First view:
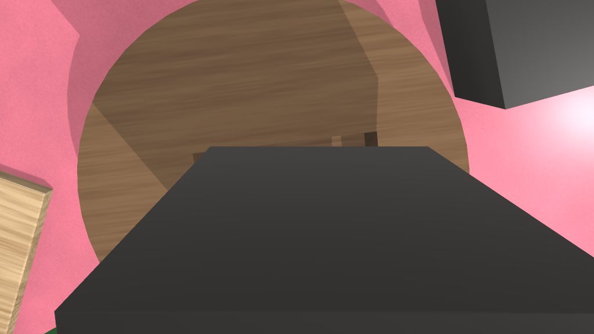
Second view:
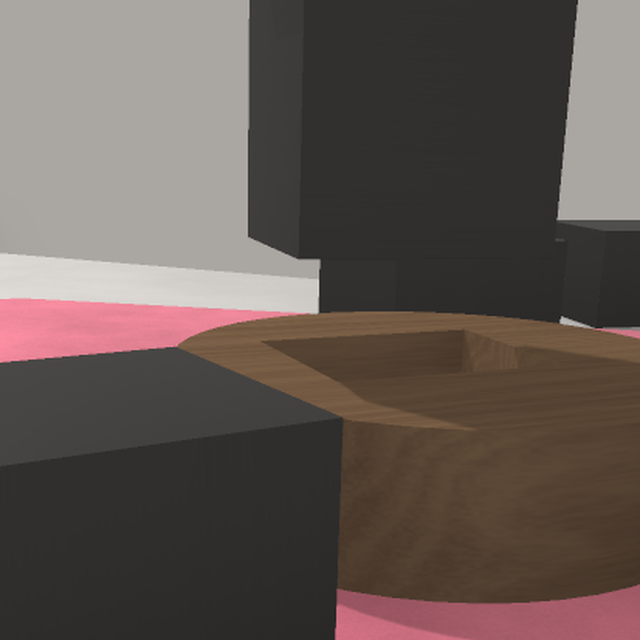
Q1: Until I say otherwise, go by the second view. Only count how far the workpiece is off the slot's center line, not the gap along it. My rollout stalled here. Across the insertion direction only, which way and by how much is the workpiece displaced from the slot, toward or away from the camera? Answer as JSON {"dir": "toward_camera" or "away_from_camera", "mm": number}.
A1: {"dir": "toward_camera", "mm": 6.6}
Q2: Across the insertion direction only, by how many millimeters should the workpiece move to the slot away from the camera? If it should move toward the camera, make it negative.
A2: +6.6 mm
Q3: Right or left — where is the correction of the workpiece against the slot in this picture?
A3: Right
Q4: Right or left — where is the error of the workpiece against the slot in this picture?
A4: Left
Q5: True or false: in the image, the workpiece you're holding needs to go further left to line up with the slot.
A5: False
